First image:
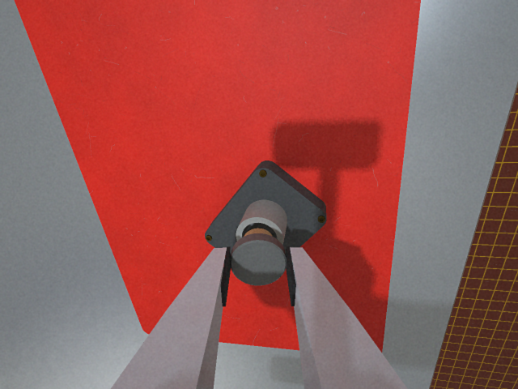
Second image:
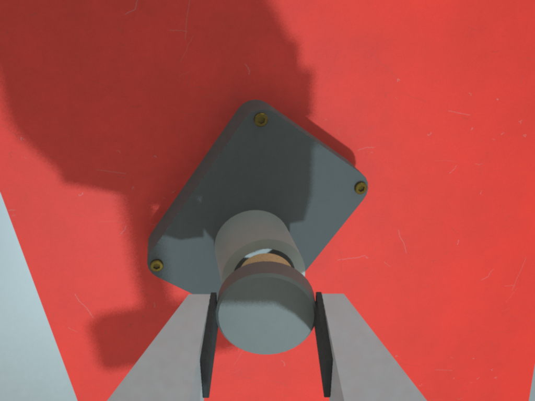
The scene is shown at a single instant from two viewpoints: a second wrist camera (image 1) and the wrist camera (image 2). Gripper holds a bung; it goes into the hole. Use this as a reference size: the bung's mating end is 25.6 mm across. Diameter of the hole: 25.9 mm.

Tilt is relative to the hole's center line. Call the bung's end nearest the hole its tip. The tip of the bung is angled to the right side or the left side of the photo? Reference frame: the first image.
It is angled to the left side.
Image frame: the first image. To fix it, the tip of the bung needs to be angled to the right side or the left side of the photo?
It needs to be angled to the right side.
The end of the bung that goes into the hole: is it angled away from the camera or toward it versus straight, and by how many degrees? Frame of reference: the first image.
Away from the camera, 4°
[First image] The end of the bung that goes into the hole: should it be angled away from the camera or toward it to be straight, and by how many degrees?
Toward the camera, 4°
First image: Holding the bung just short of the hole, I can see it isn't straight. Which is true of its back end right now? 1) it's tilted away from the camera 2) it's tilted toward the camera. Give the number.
2
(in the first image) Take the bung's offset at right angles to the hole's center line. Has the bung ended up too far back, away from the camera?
Yes
